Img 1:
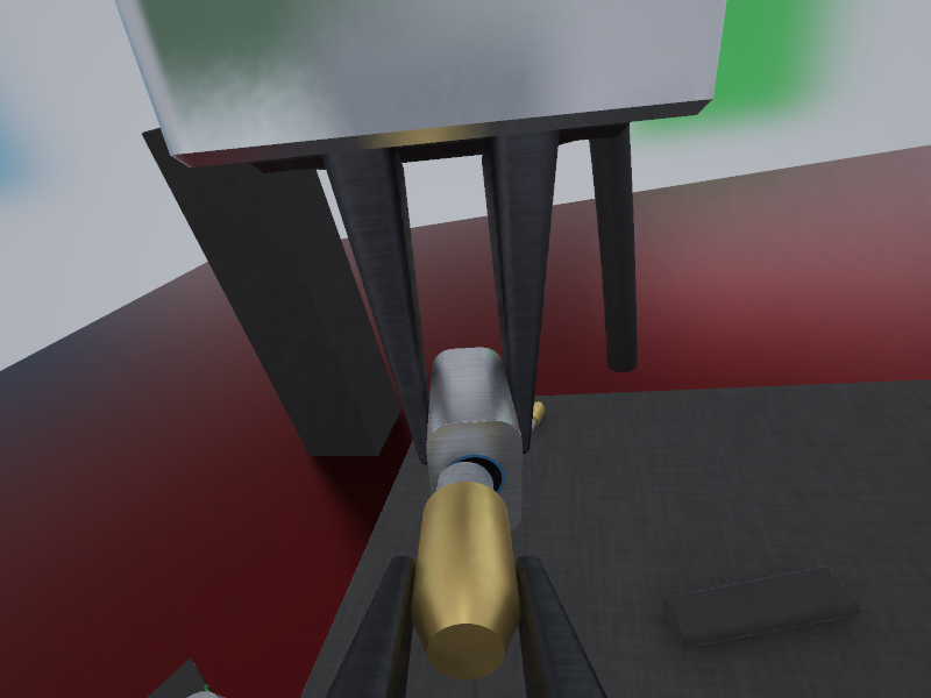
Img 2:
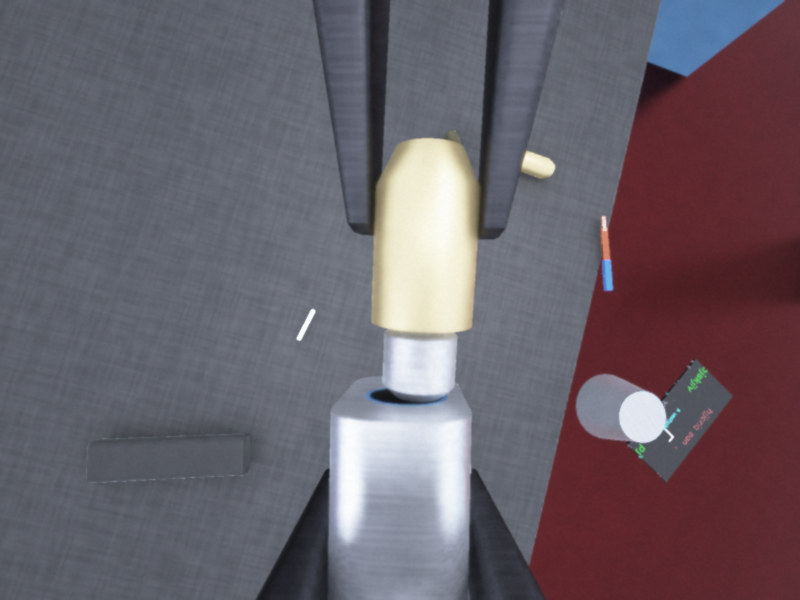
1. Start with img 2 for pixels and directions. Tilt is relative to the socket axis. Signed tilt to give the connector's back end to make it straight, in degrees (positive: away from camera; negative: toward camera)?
+7°
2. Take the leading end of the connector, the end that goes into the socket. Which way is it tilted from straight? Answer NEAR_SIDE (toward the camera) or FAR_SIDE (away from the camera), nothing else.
FAR_SIDE
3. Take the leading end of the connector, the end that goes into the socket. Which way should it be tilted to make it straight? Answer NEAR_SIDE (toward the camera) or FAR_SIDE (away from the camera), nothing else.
NEAR_SIDE
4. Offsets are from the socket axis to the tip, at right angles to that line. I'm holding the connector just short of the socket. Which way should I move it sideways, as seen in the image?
Left.
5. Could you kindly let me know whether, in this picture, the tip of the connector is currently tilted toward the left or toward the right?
The tip is tilted toward the left.
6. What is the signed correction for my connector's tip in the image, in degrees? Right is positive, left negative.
2°
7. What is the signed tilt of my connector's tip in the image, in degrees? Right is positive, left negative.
-2°
